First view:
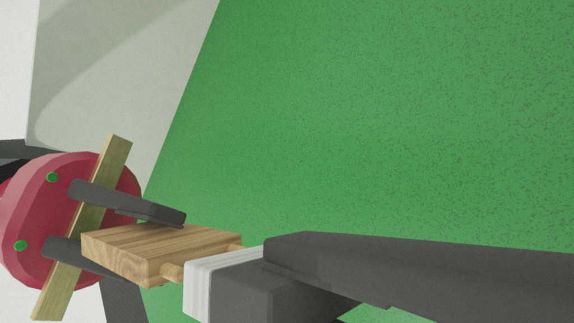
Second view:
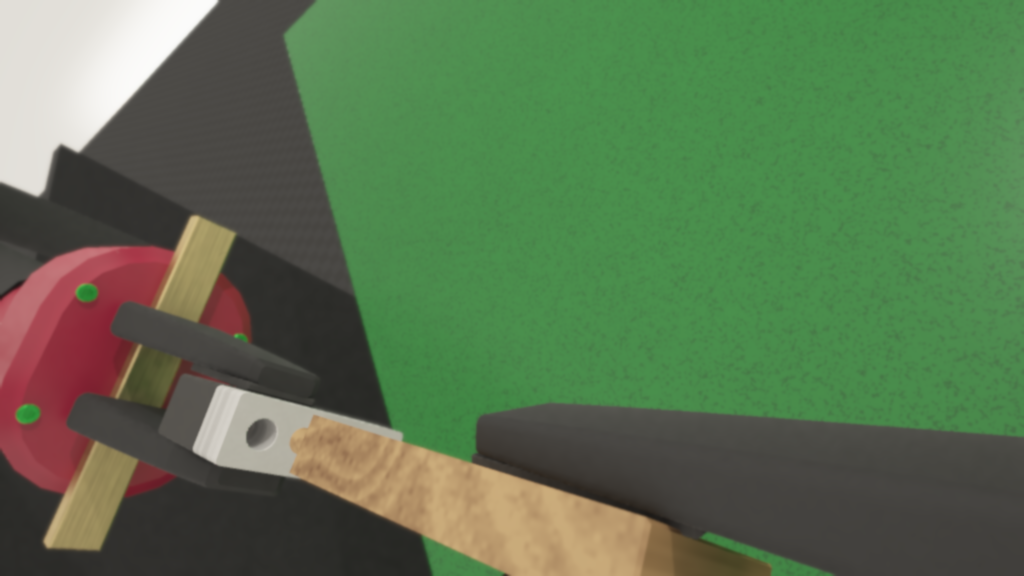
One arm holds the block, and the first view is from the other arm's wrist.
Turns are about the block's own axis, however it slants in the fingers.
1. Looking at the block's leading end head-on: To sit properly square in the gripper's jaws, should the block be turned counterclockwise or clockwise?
clockwise

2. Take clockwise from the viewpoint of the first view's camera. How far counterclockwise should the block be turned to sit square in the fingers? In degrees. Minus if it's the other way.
-23

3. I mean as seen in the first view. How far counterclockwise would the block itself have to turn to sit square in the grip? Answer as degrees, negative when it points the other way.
-23

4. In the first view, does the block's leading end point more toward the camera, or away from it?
toward

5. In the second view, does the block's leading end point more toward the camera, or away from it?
away

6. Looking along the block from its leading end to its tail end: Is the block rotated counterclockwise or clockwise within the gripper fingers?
counterclockwise
